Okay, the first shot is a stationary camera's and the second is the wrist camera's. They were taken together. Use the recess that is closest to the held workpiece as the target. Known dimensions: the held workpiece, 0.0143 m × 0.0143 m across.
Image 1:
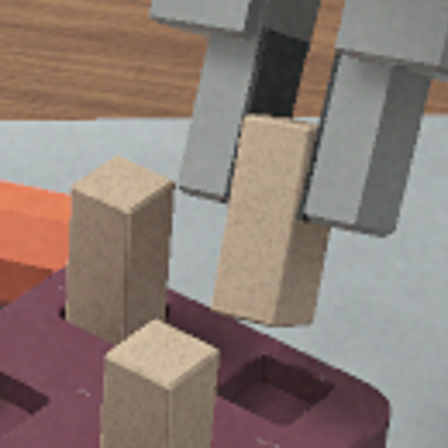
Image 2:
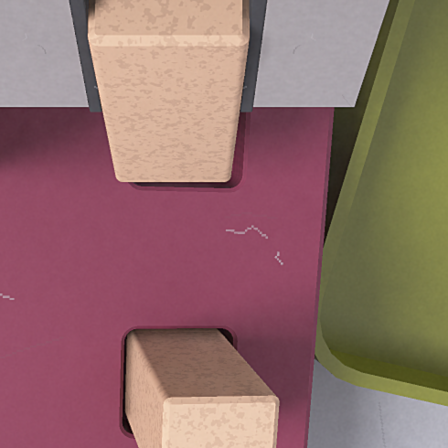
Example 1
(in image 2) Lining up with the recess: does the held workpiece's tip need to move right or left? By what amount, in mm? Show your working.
Tip at (173, 129), recess at (188, 128)
Gap along the axis ≈ 13.5 mm
Pushed straight in, it lands at (157, 124)
Its miss has a component of 31.7 px left
Scale that way ≈ 7.05 px/mm
Offset = 31.7 / 7.05 = 4.5 mm
Final answer: Right, 4.5 mm
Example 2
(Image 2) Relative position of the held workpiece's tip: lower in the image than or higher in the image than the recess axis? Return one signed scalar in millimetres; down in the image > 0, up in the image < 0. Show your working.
Tip at (173, 129), recess at (188, 128)
Gap along the axis ≈ 13.5 mm
Pushed straight in, it lands at (157, 124)
Its miss has a component of 3.6 px up in the image
Scale that way ≈ 7.34 px/mm
Offset = 3.6 / 7.34 = 0.5 mm
Final answer: -0.5
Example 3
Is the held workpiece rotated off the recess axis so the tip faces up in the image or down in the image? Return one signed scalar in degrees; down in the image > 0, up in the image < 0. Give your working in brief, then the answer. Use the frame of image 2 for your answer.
Tip at (173, 129)
30 mm back along its center line: (169, 3)
If it were straight, that would be at (226, 144)
The difference has a component of 140.9 px up in the image
At about 10.85 px/mm, that's 140.9 / 10.85 = 13.0 mm
Its rear end leans asin(13.0 / 30) = 26° that way, so its tip points down in the image
Final answer: 26
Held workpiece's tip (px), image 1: (261, 319)
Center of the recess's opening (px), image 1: (273, 388)
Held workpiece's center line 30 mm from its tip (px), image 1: (291, 155)
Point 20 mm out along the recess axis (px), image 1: (284, 299)
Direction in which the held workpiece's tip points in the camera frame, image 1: [-0.15, 0.95, 0.26]
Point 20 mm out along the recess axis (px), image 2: (219, 135)
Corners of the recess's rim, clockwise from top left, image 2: (131, 63), (249, 69), (242, 189), (128, 186)
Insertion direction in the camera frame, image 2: [-0.18, -0.27, 0.95]
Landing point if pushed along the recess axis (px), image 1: (255, 377)
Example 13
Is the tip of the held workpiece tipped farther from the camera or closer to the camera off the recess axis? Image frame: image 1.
Closer
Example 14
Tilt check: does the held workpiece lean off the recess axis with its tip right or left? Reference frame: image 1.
Left
